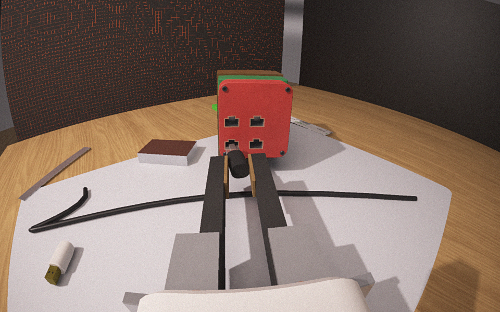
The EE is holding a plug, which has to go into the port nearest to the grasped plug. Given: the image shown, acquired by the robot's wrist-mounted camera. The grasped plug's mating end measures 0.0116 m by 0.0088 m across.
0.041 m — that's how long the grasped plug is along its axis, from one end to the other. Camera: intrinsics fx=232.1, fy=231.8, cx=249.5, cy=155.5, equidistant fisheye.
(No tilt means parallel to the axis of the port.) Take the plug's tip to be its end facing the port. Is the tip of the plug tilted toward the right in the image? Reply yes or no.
no
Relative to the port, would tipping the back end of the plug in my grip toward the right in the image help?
No
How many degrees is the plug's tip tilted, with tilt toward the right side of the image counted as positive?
-7°
